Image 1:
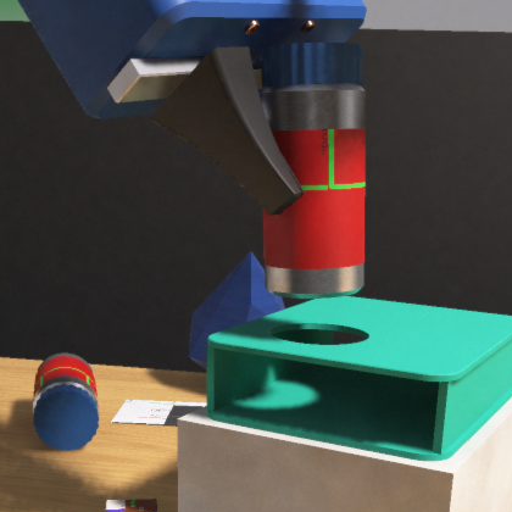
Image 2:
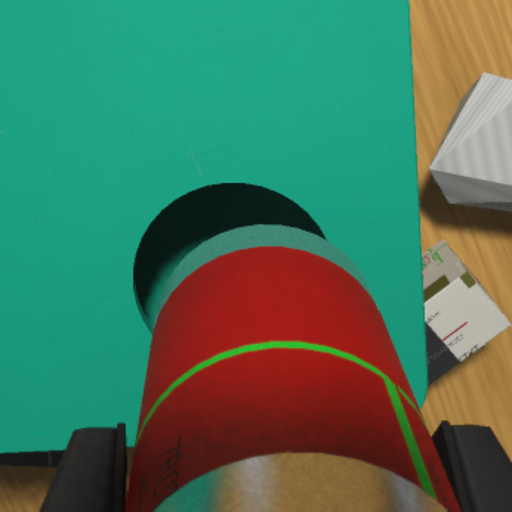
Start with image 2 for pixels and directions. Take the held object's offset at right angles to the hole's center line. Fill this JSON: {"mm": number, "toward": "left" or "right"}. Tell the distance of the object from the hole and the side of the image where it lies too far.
{"mm": 5.2, "toward": "right"}
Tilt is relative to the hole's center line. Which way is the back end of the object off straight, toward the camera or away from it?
Away from the camera, by 3°.
